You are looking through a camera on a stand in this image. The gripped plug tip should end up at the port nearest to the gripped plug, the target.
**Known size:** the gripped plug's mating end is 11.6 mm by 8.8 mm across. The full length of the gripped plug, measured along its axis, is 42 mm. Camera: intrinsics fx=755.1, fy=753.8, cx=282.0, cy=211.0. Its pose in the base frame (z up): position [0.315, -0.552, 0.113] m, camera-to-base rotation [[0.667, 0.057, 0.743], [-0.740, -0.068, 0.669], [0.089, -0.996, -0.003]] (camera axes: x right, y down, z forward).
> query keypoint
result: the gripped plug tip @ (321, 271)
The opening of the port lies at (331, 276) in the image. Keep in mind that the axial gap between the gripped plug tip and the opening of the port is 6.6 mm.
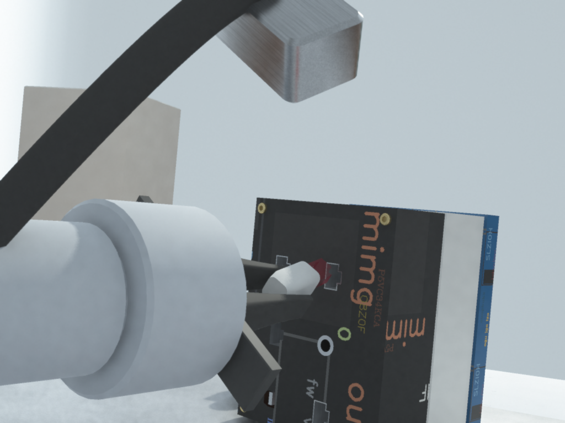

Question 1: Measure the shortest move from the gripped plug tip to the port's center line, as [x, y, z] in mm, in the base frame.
[0.0, -1.5, -2.2]
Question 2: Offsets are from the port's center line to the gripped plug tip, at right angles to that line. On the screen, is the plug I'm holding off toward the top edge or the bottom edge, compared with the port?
top
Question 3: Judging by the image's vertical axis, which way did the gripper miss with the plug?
Up
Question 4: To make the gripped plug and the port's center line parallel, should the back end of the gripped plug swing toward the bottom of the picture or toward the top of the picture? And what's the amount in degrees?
12° up
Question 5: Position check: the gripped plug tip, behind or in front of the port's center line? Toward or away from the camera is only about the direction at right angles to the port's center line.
Behind
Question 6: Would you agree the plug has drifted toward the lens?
No
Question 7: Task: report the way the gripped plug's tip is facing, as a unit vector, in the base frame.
[0.97, 0.18, 0.19]
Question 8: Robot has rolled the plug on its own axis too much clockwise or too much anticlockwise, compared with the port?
clockwise
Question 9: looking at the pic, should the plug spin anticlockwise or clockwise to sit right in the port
anticlockwise
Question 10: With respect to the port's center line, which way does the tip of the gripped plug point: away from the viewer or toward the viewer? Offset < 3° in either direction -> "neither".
Away
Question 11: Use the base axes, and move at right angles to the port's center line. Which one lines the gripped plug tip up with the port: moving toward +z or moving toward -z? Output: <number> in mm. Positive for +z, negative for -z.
-2
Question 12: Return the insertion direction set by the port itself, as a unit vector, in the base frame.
[1.00, 0.00, 0.00]
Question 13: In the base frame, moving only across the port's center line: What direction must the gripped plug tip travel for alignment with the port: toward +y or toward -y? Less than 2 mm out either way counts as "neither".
neither
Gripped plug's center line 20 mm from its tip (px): (299, 280)
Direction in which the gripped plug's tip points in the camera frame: [0.52, -0.14, 0.84]
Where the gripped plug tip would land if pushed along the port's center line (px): (329, 271)
